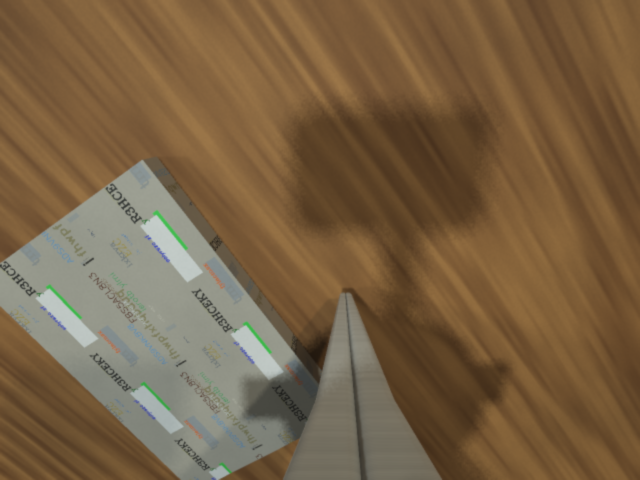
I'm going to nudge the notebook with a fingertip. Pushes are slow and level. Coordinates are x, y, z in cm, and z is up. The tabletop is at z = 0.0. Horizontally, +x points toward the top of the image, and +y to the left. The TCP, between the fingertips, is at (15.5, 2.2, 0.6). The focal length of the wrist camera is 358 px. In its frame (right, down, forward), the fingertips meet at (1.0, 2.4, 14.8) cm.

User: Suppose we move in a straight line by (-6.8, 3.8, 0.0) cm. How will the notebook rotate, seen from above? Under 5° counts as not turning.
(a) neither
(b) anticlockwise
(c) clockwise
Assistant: c
